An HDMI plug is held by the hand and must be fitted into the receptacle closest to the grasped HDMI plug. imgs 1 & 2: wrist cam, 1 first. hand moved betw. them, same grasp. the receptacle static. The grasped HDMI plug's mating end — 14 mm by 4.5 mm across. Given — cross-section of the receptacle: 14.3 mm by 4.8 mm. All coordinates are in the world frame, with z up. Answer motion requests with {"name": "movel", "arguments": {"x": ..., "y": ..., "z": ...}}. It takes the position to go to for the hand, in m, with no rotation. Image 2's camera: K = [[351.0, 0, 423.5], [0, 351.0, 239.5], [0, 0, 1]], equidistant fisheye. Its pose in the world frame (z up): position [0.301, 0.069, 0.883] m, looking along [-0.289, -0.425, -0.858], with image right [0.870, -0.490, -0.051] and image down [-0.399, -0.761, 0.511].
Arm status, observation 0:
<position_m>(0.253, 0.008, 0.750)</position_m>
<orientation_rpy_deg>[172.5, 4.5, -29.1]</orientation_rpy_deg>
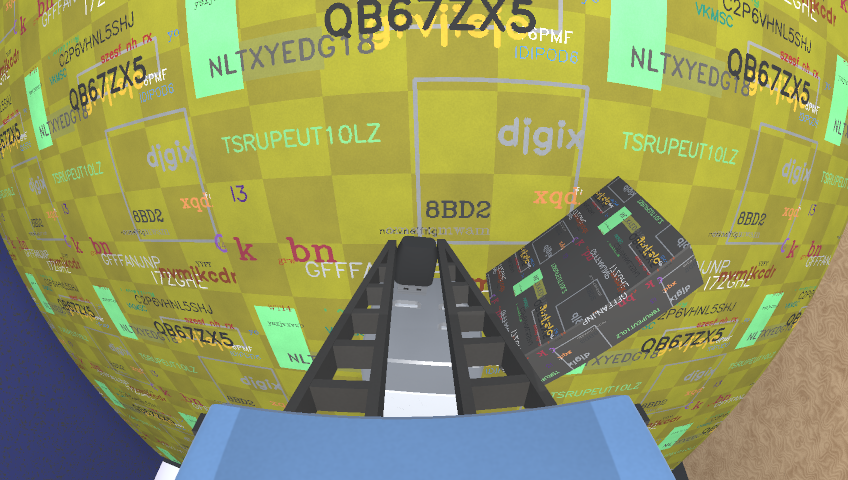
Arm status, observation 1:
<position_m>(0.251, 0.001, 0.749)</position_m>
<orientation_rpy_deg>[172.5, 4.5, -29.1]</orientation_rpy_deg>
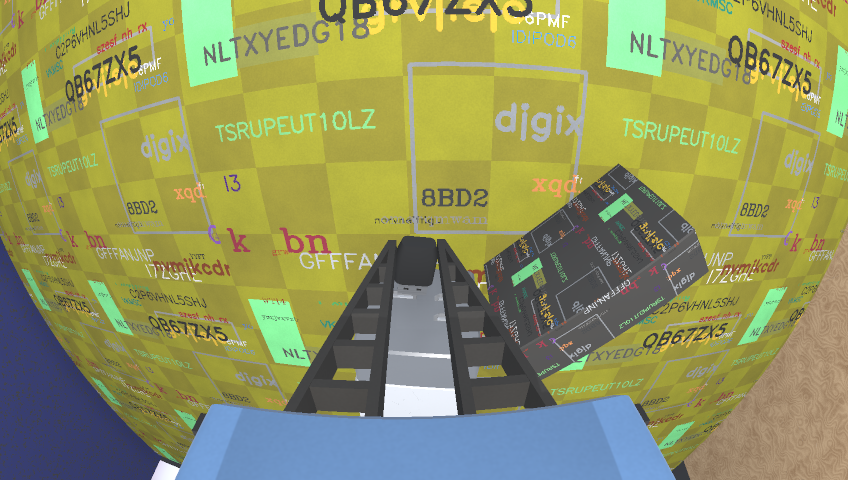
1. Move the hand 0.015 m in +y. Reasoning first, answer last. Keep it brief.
Now at (0.251, 0.001, 0.749)
Move by (0.000, 0.015, 0.000)
x: 0.251 + 0.000 = 0.251
y: 0.001 + 0.015 = 0.016
z: 0.749 + 0.000 = 0.749
=> {"name": "movel", "arguments": {"x": 0.251, "y": 0.016, "z": 0.749}}

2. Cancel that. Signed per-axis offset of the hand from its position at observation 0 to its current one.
(-0.002, -0.007, -0.001)

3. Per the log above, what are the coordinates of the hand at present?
(0.251, 0.001, 0.749)
